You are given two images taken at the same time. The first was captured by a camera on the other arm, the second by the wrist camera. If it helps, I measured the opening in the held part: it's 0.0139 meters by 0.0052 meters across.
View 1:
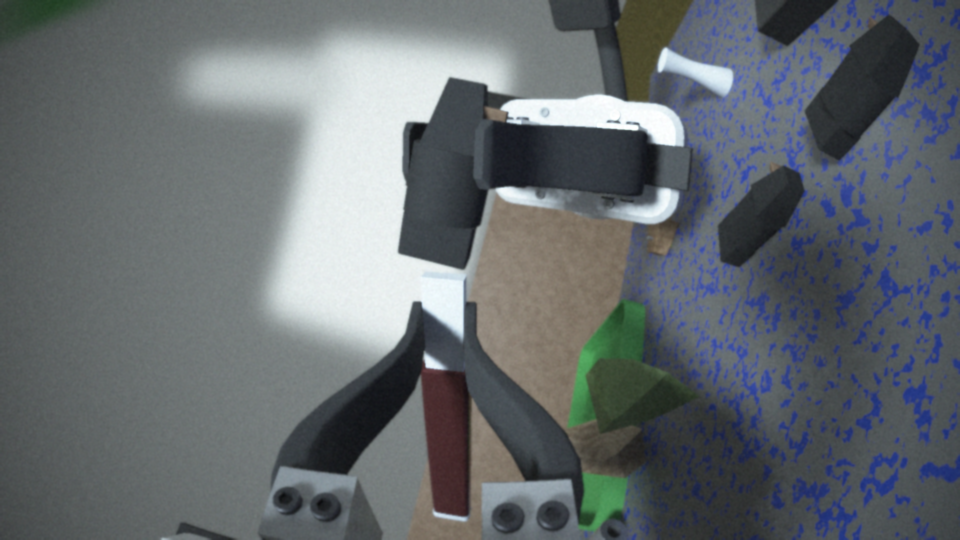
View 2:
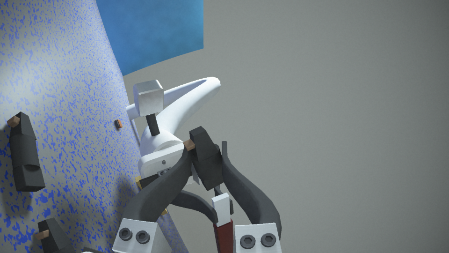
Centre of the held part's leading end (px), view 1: [434, 255]
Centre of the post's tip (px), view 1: [443, 275]
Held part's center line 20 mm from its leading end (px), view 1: [447, 188]
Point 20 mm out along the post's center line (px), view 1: [442, 214]
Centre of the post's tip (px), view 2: [220, 197]
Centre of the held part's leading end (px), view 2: [215, 181]
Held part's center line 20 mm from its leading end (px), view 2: [208, 163]
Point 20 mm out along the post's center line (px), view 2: [218, 178]
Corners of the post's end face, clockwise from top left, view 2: [211, 198], [226, 192], [229, 196], [213, 202]
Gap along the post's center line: 10.2 mm
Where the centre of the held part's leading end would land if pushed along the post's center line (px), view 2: [216, 190]
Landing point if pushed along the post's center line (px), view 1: [435, 287]
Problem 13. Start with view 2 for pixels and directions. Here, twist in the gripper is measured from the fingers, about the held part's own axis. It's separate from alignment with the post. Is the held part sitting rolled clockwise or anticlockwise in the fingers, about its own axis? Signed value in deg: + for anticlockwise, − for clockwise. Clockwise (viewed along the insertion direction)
28
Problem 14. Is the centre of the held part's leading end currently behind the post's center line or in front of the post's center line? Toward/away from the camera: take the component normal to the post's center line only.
Behind
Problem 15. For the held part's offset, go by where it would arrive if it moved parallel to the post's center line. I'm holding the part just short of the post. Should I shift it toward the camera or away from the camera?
I should shift it toward the camera.
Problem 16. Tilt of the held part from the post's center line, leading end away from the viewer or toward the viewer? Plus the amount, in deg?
5 degrees away
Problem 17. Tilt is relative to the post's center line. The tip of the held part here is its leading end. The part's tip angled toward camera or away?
away
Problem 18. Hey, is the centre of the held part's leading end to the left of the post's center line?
Yes
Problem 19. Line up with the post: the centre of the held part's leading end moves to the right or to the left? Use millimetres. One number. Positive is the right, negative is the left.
2.7
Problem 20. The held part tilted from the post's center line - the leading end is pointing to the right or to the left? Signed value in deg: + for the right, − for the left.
10
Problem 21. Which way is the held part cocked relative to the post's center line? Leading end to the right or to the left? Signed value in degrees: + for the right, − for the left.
10
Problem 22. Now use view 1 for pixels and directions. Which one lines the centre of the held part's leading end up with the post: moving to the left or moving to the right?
Right
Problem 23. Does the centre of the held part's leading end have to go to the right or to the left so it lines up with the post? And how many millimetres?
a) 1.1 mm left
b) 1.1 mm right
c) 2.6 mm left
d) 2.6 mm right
d
